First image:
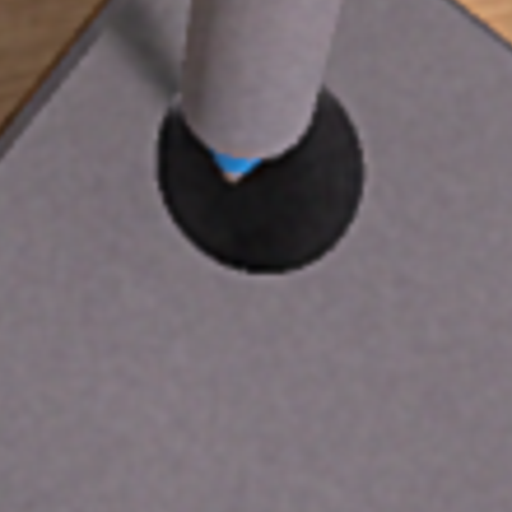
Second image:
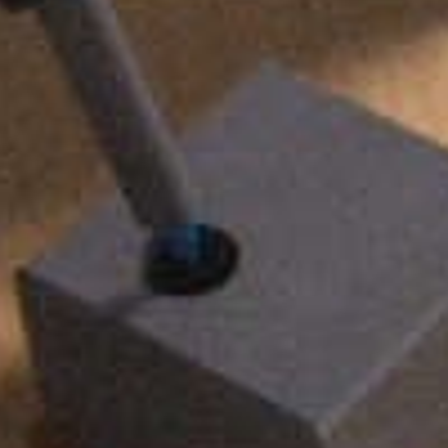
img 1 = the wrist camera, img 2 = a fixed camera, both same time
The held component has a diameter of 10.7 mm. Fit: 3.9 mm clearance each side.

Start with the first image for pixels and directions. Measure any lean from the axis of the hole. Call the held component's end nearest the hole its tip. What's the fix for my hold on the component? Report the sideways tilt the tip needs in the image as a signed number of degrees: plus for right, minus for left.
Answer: -7°
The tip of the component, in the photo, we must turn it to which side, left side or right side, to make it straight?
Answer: left
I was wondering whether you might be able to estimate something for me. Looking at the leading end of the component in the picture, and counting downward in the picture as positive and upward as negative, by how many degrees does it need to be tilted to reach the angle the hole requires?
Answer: -9°
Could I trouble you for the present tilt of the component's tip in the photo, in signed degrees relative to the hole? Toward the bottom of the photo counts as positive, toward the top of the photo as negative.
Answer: +9°
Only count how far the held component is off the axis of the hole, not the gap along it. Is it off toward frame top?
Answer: No
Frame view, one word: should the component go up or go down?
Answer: up
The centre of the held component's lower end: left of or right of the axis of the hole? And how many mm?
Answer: Left, 2.8 mm
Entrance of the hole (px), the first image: (260, 164)
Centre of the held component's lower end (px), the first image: (231, 173)
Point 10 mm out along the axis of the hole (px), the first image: (285, 139)
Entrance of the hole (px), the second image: (187, 259)
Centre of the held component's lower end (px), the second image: (193, 266)
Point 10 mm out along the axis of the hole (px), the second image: (181, 220)
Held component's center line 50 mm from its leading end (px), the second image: (107, 84)
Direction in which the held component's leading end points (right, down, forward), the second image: [0.10, 0.60, 0.80]
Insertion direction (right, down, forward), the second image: [-0.05, 0.70, 0.71]
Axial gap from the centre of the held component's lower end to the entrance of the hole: 1.1 mm
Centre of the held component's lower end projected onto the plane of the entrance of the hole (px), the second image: (193, 271)
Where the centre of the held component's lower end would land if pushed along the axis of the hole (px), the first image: (228, 176)
